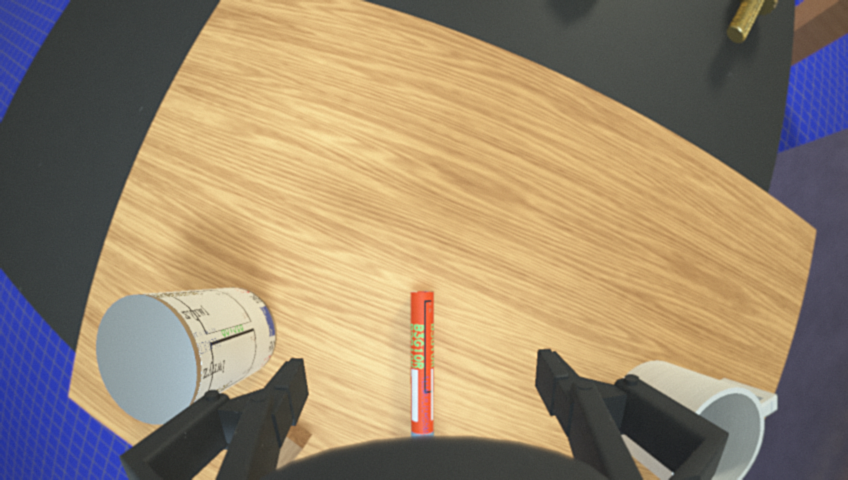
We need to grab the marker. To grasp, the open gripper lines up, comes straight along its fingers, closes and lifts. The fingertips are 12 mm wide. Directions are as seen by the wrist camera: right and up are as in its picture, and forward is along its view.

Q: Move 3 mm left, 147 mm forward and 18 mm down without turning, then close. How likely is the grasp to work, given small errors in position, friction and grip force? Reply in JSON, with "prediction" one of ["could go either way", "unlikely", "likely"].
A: {"prediction": "could go either way"}
